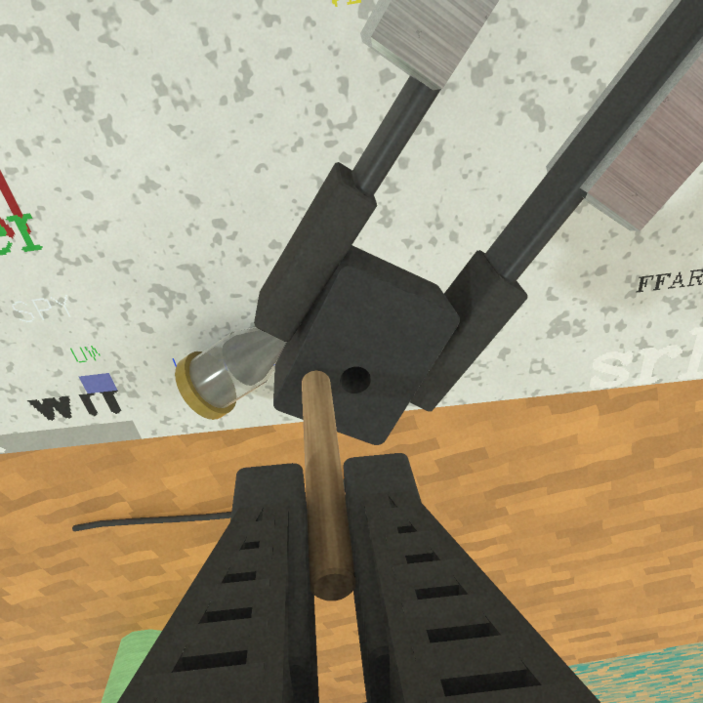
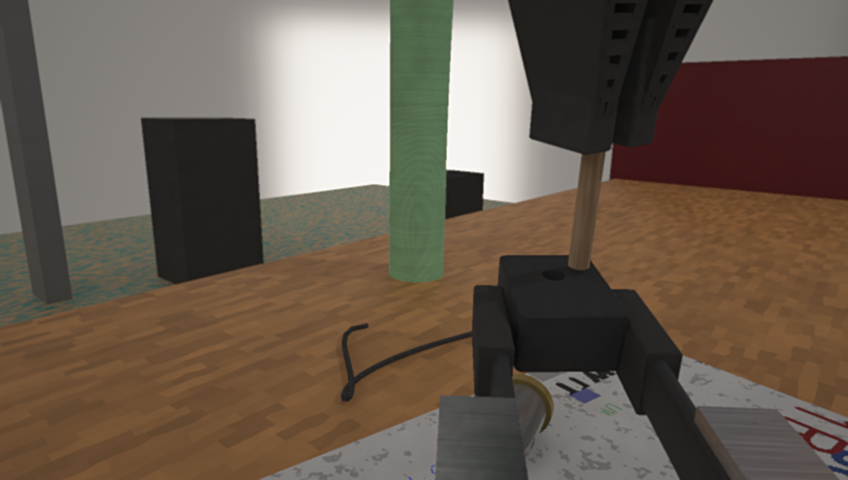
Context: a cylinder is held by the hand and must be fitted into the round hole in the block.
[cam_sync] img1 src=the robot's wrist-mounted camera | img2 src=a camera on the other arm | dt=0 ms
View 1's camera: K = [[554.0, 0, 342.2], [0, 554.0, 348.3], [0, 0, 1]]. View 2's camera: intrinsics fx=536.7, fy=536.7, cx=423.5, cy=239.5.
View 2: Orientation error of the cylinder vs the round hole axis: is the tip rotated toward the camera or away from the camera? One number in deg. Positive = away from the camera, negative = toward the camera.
0
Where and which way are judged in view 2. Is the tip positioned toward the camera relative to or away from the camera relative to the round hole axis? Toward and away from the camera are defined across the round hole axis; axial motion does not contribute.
Away
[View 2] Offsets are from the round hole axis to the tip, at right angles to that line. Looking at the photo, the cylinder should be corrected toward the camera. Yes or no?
Yes
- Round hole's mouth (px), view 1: (355, 380)
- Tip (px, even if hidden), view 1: (315, 382)
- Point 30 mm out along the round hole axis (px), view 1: (375, 476)
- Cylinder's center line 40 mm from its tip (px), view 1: (328, 528)
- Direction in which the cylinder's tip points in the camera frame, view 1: [-0.09, -0.46, 0.89]
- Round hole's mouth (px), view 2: (553, 275)
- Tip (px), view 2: (578, 266)
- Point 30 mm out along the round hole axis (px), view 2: (566, 168)
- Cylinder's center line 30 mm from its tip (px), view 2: (592, 161)
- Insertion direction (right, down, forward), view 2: [-0.01, 0.92, 0.40]
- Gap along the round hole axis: 0.9 mm
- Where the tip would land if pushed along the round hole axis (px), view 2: (578, 269)
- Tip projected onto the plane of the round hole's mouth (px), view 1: (315, 379)
